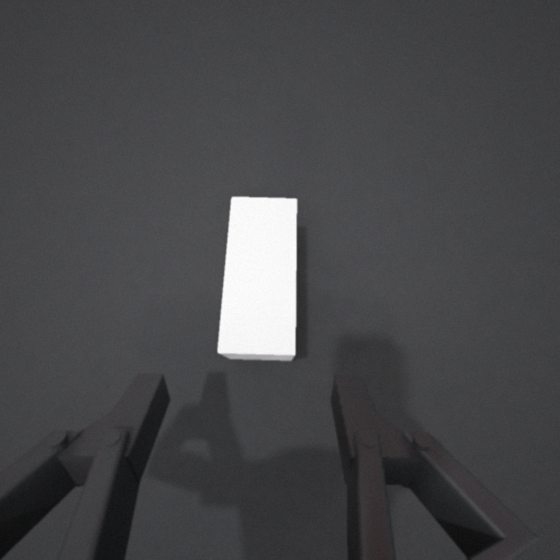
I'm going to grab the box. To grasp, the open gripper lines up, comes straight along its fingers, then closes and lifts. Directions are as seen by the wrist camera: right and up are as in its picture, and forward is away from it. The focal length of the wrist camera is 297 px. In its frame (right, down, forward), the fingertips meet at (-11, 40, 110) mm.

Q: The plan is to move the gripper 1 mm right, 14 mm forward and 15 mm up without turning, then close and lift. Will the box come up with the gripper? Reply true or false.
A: false

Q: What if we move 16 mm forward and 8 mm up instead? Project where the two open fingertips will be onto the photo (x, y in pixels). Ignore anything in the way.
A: (181, 355) and (325, 356)

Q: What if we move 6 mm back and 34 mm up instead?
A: (161, 297) and (335, 299)
